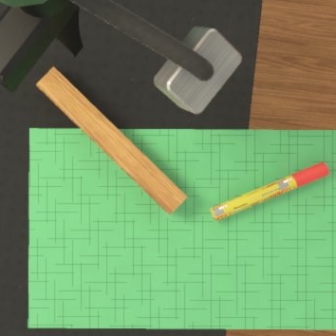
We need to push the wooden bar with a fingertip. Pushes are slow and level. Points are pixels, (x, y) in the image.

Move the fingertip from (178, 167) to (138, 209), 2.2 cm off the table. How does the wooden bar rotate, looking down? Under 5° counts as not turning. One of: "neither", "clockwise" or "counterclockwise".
clockwise
